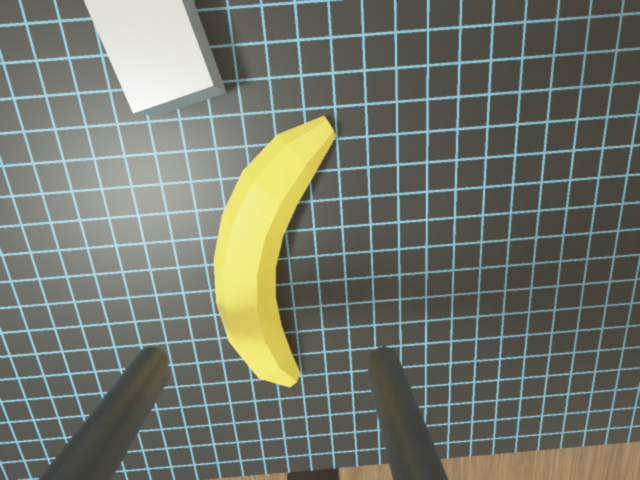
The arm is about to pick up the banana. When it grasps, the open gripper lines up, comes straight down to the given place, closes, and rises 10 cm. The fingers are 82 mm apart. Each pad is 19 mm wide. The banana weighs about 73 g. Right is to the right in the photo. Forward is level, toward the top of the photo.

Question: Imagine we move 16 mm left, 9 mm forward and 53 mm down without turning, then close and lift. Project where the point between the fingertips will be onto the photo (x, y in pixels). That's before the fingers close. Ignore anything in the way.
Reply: (250, 293)

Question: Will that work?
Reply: Yes
